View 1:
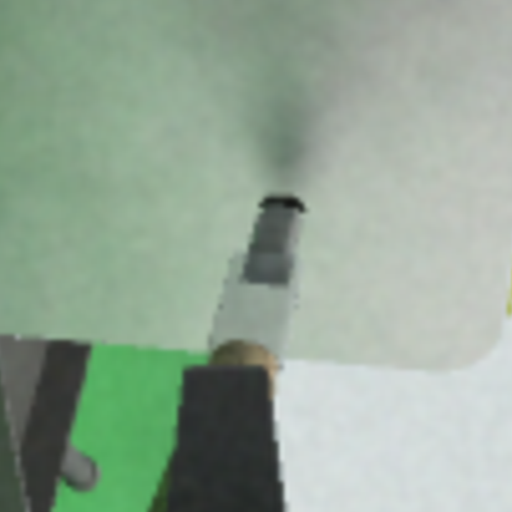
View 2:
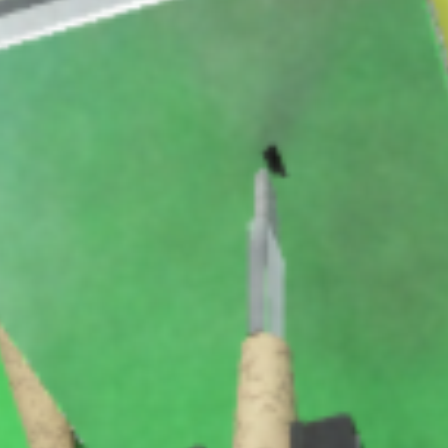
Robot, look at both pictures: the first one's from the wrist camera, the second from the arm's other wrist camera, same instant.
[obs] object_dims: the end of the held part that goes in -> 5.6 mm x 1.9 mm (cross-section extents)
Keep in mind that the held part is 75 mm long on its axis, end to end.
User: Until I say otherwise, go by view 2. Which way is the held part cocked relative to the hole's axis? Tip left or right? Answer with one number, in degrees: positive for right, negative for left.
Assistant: 1
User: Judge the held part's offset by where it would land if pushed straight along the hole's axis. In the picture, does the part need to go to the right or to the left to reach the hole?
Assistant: It needs to go to the right.
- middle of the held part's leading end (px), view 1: (280, 212)
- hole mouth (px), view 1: (282, 202)
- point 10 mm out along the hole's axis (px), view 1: (273, 251)
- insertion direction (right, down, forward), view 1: [0.11, -0.65, 0.76]
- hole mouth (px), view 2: (273, 162)
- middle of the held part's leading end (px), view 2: (265, 183)
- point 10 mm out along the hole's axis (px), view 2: (276, 213)
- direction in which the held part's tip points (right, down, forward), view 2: [-0.02, -0.78, 0.62]
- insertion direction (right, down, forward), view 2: [-0.04, -0.76, 0.65]
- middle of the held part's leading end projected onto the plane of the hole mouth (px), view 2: (264, 163)
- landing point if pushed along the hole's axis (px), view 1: (284, 194)
